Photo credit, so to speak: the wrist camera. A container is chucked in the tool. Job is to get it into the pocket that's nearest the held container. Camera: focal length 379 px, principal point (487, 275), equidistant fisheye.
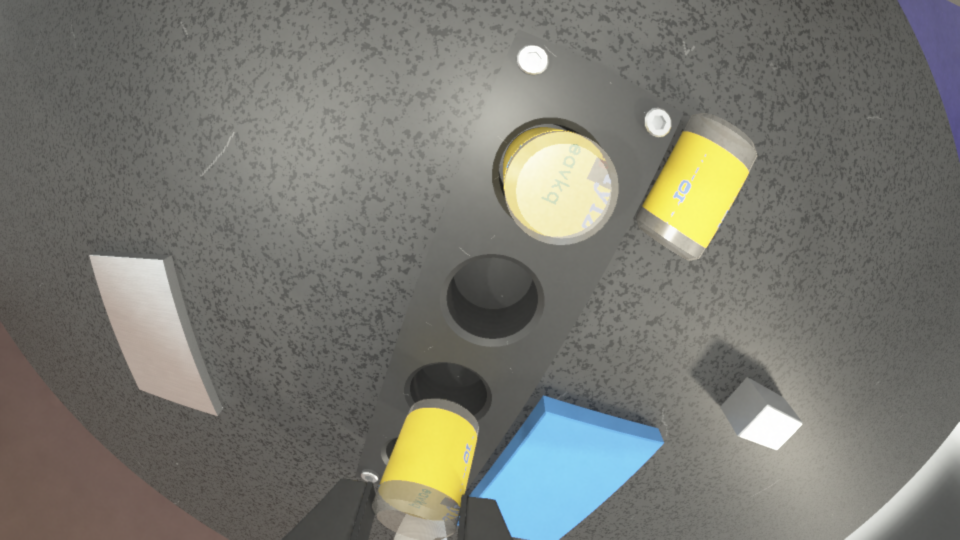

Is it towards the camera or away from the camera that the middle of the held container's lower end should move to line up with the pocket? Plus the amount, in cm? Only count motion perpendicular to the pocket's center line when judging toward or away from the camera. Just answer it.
Towards, 0.53 cm
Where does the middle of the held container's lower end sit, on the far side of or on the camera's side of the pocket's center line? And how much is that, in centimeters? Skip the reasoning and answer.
Far side, 0.53 cm
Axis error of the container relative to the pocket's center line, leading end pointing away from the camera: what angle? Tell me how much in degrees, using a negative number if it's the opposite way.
-6
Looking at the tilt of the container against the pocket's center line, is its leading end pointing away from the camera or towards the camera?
Towards
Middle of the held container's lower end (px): (444, 418)
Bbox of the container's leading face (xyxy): [417, 398, 473, 435]
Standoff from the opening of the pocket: 0.38 cm
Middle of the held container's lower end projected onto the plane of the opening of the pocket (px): (446, 409)
